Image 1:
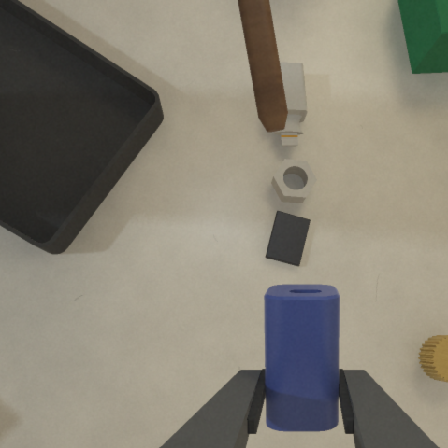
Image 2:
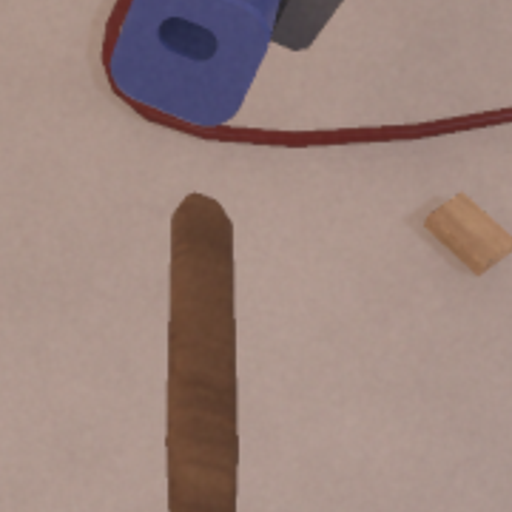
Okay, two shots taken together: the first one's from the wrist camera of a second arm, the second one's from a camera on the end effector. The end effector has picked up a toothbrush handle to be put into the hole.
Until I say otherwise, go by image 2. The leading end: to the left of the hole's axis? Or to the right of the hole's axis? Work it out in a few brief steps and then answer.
Leading end at [202, 203], hole at [187, 39]
Gap along the axis ≈ 46.0 mm
Pushed straight in, it lands at [247, 31]
Its miss has a component of 55.6 px to the right
Scale that way ≈ 6.41 px/mm
Offset = 55.6 / 6.41 = 8.7 mm
=> right
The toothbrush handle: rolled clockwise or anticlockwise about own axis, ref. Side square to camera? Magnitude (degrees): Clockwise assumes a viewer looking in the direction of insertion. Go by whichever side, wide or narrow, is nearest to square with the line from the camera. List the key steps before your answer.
Across its leading end, its midline runs from [185, 197] to [219, 209]
Square to the camera, that would run from [183, 203] to [221, 203]
So it's rolled about 24° clockwise
=> clockwise, 24°
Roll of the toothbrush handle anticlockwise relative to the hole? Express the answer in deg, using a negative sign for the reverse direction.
-4
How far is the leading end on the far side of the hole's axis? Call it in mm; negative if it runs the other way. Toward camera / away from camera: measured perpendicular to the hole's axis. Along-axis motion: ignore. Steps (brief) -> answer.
Image 2: leading end at [202, 203], hole at [187, 39]
Image 1: leading end at [275, 130], hole at [305, 291]
Let g be the gap along the axis, d the offset away from image 2's camera, and s the offset to the right in image 2
s ≈ 8.7 mm
In image 2 it looks 19.3 mm out along the axis: 0.51 g + 0.86 d - 0.03 s = 19.3
In image 1 it looks 44.5 mm out along the axis: 0.99 g + 0.17 d - 0.02 s = 44.5
Solving: g = 45.9 mm, d = -4.5 mm
=> -4.5
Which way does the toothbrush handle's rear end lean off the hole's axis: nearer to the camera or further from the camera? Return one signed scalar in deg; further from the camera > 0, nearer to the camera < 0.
+1
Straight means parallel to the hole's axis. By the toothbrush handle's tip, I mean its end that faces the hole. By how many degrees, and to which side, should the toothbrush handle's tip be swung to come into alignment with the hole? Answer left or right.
9 degrees, right
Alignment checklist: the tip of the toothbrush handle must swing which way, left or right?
right
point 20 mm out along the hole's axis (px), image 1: [305, 224]
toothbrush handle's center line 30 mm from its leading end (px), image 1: [256, 15]
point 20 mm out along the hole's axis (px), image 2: [165, 107]
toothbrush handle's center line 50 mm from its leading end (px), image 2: [202, 506]
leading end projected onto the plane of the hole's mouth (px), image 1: [277, 294]
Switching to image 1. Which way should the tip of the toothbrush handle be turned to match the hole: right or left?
Left
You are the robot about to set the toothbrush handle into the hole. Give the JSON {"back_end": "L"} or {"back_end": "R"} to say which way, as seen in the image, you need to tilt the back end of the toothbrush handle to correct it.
{"back_end": "R"}
